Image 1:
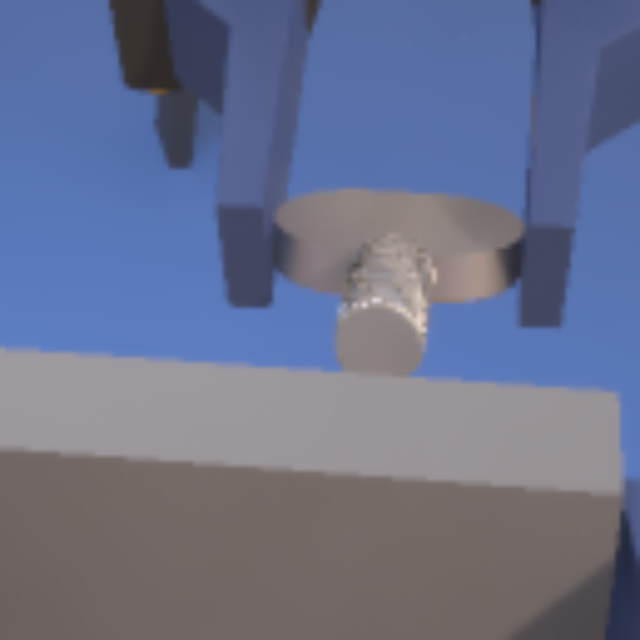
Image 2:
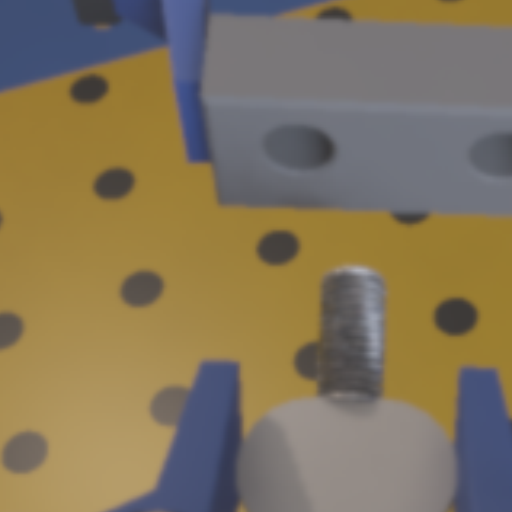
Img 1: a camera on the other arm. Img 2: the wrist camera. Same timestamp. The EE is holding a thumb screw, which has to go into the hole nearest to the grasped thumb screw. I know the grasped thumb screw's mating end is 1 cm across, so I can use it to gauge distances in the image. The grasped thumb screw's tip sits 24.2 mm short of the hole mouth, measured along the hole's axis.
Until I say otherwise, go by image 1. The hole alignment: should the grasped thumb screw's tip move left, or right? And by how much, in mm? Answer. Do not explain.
Right, 9 mm
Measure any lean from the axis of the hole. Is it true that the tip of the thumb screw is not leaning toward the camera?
No
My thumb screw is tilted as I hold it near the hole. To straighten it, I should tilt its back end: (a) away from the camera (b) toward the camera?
b
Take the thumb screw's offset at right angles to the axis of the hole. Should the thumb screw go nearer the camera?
Yes
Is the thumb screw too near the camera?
No
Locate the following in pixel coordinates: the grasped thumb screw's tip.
x=378, y=344
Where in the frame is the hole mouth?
x=455, y=472
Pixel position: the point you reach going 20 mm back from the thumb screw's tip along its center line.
x=392, y=276
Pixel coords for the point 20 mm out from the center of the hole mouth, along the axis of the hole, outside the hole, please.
x=464, y=367
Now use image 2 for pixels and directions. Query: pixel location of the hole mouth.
x=298, y=150
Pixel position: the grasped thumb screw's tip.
x=353, y=281
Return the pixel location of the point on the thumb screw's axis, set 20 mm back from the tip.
x=349, y=406
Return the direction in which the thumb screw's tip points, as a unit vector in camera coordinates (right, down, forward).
[0.00, -0.92, 0.40]
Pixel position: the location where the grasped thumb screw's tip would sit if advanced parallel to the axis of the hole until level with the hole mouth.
x=357, y=154
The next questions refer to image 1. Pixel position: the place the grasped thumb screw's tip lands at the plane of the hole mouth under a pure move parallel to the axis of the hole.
x=357, y=469
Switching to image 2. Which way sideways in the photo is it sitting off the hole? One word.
right
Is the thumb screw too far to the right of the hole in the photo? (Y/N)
Y
